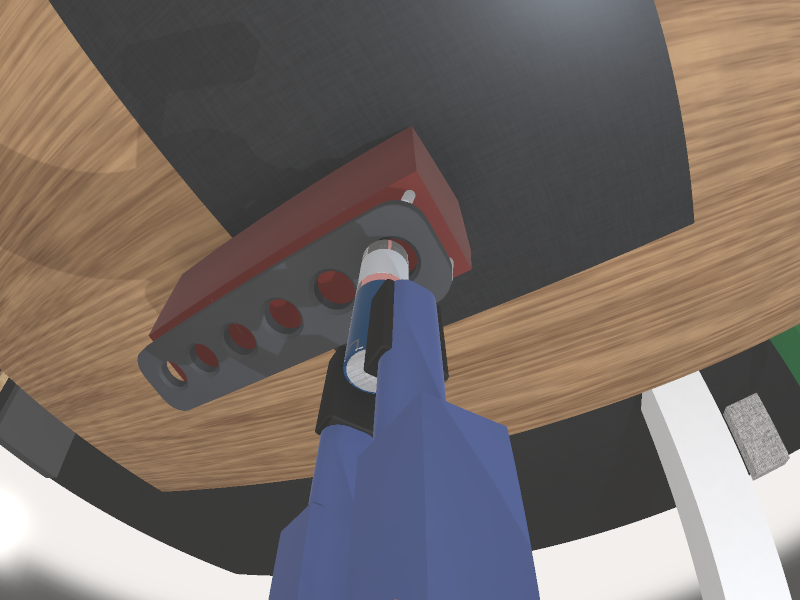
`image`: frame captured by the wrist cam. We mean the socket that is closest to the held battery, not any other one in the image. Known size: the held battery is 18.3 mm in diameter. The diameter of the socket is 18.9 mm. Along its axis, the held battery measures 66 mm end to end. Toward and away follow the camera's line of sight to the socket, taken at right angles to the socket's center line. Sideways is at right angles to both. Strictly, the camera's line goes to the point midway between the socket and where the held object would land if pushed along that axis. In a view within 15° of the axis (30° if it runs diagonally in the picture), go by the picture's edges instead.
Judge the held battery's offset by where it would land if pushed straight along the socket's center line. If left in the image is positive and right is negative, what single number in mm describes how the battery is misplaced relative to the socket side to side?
+3.4 mm
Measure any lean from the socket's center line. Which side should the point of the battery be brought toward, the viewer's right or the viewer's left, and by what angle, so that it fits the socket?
The viewer's right, 9°
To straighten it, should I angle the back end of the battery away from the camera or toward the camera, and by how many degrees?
Toward the camera, 3 degrees
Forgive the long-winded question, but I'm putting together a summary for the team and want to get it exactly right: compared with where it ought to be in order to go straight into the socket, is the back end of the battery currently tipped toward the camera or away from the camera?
Away
